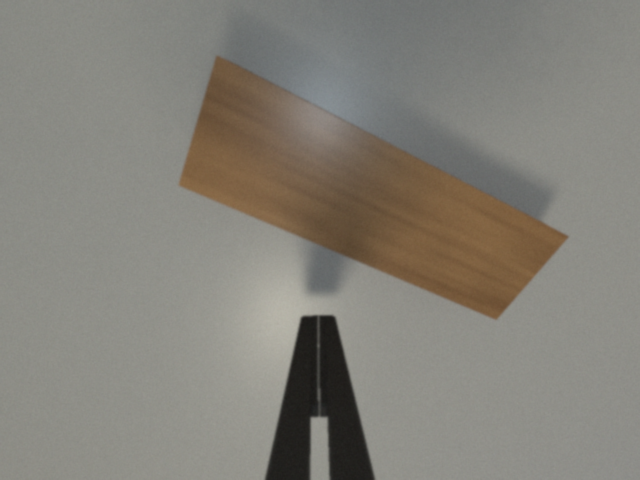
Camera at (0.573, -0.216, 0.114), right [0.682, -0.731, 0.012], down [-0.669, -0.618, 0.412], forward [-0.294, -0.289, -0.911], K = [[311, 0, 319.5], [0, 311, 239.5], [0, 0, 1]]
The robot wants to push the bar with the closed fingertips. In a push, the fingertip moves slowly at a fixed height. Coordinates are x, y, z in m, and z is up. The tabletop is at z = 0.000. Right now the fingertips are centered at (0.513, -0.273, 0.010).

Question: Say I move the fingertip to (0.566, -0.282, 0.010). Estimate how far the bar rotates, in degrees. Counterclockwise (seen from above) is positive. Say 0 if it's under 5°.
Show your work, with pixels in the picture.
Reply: The push goes from (318, 319) to (432, 247).
In the picture, it goes mostly right.
The center of mass is at (378, 205).
The push's line passes below the center of mass.
Pushing right, below the center of mass, turns it counterclockwise.
Answer: 17

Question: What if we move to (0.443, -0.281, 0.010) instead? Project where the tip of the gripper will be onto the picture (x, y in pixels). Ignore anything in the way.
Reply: (232, 412)

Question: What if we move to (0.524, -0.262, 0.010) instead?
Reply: (315, 286)

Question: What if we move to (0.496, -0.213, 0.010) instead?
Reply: (168, 259)
